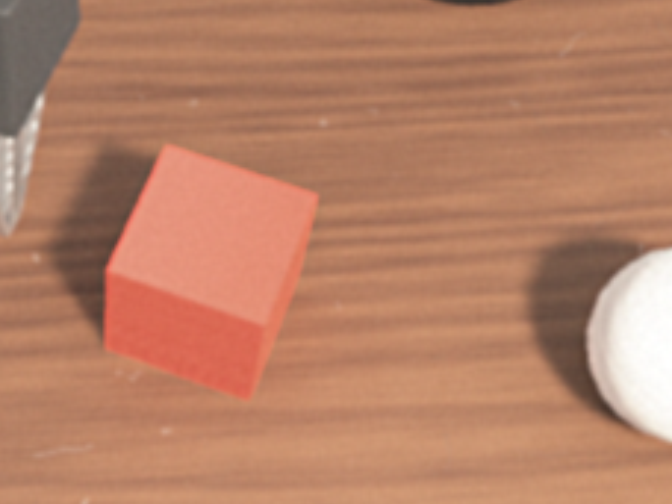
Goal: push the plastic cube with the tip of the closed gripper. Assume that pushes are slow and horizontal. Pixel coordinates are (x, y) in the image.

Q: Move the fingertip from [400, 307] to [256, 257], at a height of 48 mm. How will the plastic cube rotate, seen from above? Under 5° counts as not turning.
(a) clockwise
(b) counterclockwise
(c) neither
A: c
